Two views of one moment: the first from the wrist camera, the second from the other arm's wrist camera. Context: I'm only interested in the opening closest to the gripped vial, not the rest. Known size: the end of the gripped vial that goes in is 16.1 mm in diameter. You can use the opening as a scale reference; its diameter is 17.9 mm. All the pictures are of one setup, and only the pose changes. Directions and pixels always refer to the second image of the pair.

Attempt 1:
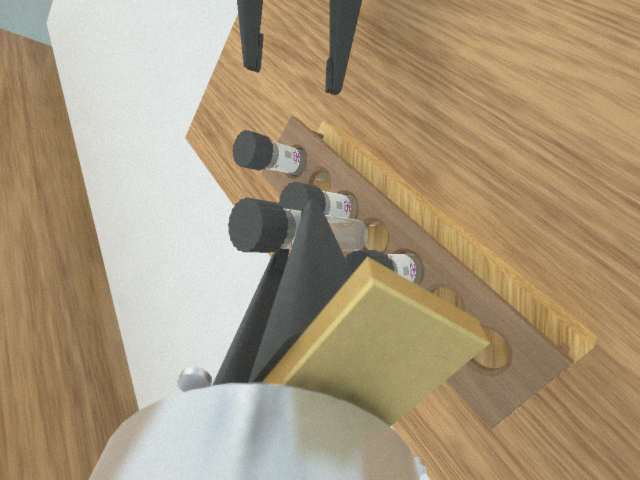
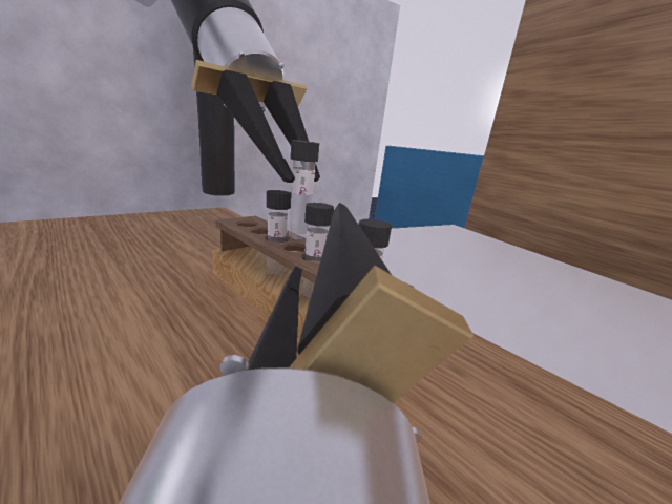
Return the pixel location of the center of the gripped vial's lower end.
(299, 236)

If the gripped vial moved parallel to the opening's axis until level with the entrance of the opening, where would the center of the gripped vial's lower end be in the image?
(298, 248)

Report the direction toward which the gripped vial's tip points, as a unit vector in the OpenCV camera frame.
[-0.11, 0.92, 0.37]

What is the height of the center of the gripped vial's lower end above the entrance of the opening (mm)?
9.6

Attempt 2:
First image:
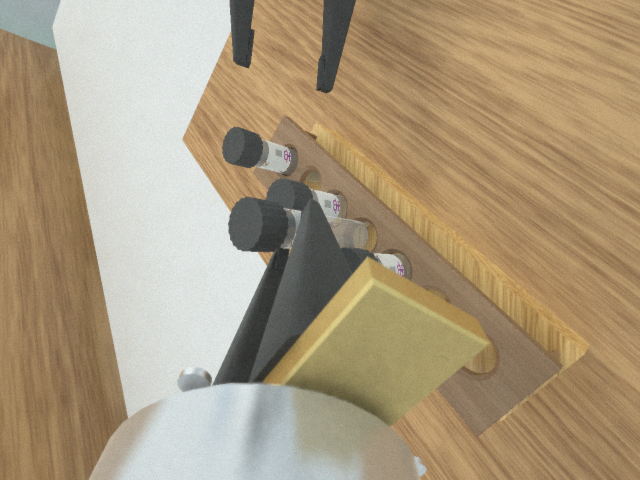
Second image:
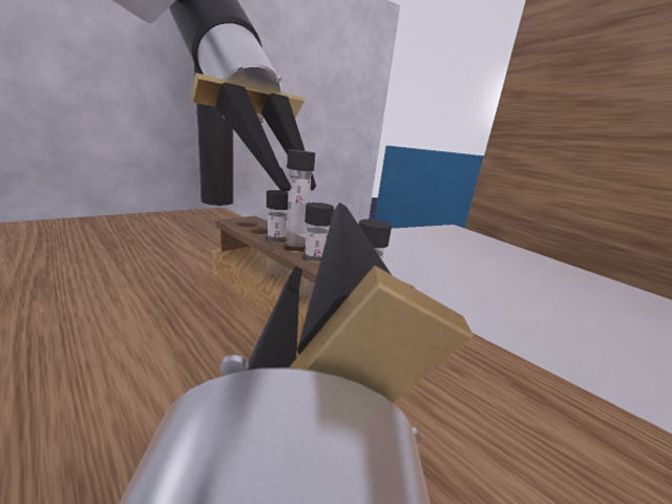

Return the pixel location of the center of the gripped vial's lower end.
(295, 244)

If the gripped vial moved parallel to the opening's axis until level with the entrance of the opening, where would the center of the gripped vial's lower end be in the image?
(295, 247)

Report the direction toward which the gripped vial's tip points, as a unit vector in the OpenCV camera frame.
[-0.11, 0.93, 0.35]

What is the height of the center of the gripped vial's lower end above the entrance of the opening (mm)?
2.6
